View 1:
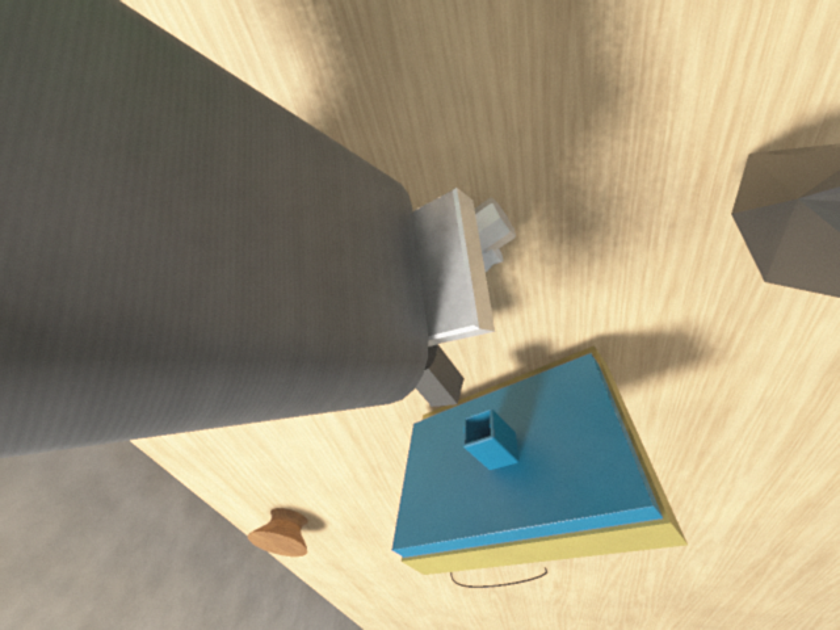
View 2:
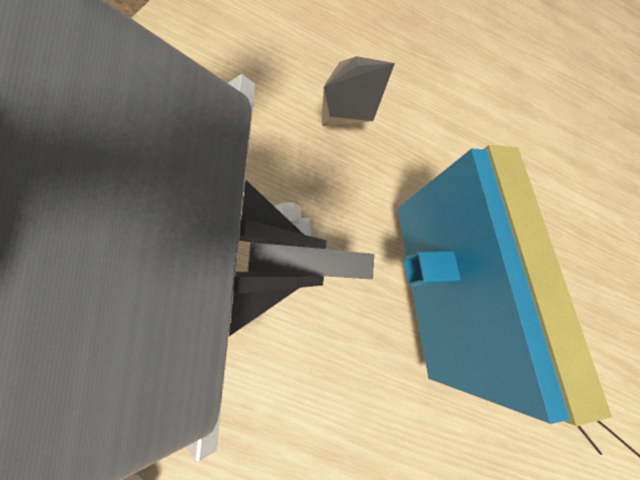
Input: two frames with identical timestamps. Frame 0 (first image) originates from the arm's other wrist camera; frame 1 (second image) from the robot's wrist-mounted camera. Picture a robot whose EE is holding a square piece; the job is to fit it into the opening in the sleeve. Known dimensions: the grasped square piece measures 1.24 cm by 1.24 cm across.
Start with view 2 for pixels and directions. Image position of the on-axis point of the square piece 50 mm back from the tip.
(267, 258)

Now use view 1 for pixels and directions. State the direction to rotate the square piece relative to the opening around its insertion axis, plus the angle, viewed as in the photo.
counterclockwise, 13°

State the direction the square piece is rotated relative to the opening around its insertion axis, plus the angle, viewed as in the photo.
clockwise, 13°

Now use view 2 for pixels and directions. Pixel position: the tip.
(369, 266)

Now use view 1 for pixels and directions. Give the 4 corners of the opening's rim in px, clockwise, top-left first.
(465, 419), (489, 410), (490, 435), (465, 443)

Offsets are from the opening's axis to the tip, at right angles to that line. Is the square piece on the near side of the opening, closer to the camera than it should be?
Yes

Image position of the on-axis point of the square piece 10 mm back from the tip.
(435, 377)

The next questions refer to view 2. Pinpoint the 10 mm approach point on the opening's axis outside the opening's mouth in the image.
(395, 270)

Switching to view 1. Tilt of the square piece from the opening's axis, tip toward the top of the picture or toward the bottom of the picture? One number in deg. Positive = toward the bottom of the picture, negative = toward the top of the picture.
5

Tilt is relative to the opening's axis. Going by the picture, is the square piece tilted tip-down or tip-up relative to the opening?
tip-down

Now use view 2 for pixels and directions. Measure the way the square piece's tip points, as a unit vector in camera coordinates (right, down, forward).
[0.98, 0.09, 0.20]

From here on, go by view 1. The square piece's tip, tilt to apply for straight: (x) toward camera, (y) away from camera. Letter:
x

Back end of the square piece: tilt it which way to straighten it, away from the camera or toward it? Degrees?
Away from the camera, 4°

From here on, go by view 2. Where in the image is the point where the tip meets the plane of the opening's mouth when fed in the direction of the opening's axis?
(412, 264)

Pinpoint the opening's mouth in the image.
(413, 269)

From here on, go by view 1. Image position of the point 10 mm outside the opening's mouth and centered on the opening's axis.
(464, 414)

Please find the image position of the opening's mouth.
(477, 426)

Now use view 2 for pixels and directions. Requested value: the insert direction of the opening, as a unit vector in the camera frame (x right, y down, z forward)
[0.97, -0.02, 0.23]

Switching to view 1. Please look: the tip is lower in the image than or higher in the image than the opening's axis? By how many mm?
Higher, 2 mm

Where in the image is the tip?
(448, 393)

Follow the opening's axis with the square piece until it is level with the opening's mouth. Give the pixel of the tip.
(482, 425)
